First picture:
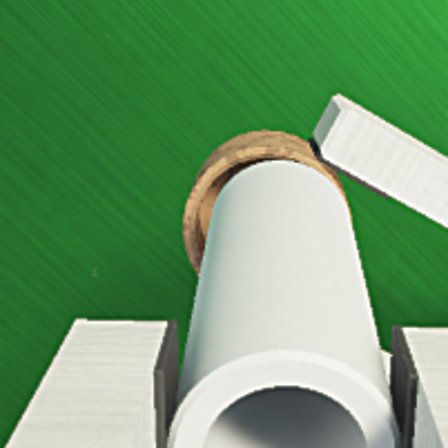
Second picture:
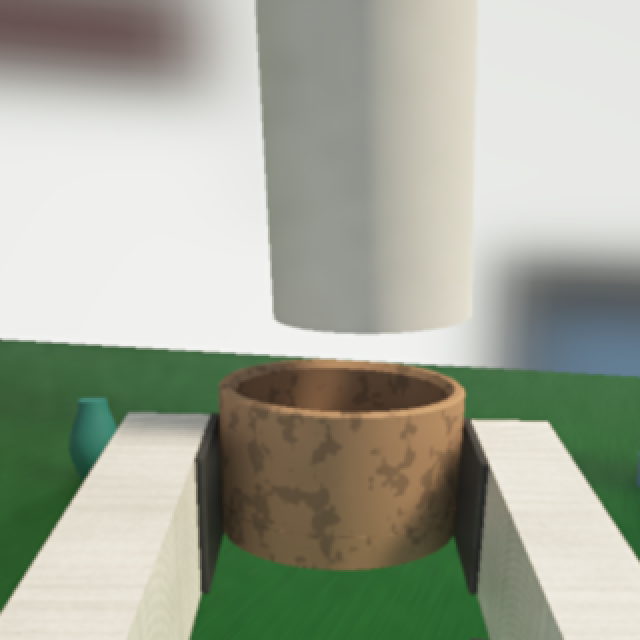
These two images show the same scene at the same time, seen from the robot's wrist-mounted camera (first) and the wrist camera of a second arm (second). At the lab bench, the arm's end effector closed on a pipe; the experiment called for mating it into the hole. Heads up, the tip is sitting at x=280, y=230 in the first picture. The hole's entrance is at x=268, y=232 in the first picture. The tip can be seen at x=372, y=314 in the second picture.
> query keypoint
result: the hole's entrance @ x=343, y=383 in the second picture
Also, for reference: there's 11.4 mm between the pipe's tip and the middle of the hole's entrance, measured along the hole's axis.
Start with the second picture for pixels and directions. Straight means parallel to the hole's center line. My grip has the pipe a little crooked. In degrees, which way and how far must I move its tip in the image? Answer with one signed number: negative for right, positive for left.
3°

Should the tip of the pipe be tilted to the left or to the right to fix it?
The tip should be tilted to the left.

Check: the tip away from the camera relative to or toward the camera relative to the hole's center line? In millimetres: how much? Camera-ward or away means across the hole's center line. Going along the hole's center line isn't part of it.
toward, 0.8 mm

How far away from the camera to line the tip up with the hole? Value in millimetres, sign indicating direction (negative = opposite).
0.8

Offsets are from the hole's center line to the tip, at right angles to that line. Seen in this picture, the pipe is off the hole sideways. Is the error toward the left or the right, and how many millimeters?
Toward the right, 4.4 mm

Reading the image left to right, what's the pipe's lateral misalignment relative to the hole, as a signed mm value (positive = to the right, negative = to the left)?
+4.4 mm

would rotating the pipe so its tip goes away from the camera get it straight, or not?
no

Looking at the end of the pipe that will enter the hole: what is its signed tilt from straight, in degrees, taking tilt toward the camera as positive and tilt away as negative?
-2°
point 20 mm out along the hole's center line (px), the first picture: x=267, y=255
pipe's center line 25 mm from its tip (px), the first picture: x=281, y=268
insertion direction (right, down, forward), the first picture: [-0.09, -0.40, 0.91]
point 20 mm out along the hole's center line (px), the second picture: x=345, y=256
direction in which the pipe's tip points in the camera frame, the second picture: [0.00, 0.93, 0.36]
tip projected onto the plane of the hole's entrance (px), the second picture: x=370, y=385
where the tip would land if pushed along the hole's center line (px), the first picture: x=280, y=218

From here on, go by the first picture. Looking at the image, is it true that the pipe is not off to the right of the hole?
No

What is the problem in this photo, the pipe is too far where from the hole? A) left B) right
B

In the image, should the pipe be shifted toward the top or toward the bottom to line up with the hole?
Toward the bottom

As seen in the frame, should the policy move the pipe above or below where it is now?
Below
